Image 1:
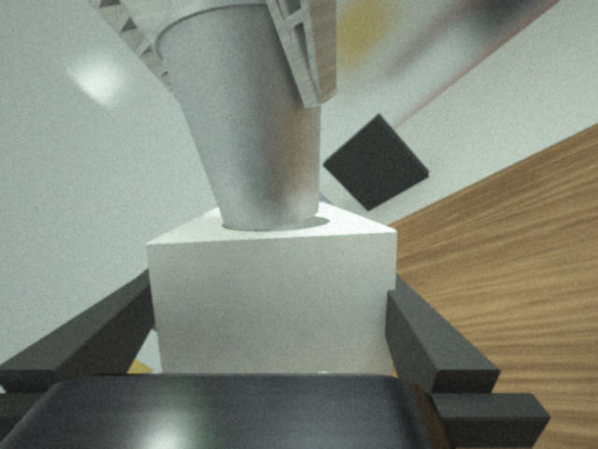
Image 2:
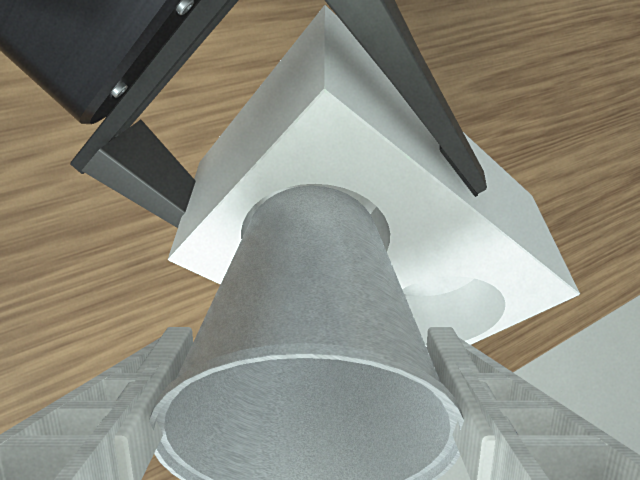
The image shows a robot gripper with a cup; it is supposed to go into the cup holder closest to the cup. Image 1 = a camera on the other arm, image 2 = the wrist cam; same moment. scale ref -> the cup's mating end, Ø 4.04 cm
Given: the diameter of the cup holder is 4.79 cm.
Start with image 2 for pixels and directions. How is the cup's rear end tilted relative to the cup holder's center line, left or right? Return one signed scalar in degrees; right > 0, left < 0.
0
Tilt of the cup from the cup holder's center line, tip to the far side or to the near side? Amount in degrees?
Far side, 8°
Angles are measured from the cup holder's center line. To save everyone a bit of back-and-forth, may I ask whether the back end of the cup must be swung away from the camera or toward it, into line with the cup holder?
Away
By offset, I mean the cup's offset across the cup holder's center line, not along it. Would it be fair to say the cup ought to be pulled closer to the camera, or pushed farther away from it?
pushed
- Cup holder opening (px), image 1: (276, 221)
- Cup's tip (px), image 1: (272, 215)
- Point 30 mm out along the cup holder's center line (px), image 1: (273, 152)
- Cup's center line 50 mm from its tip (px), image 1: (251, 90)
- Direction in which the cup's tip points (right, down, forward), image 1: [0.13, 0.96, 0.26]
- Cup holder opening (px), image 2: (315, 241)
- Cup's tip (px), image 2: (312, 241)
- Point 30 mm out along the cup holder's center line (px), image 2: (313, 321)
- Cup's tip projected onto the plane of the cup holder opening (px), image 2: (312, 234)
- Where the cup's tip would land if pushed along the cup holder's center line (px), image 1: (272, 222)
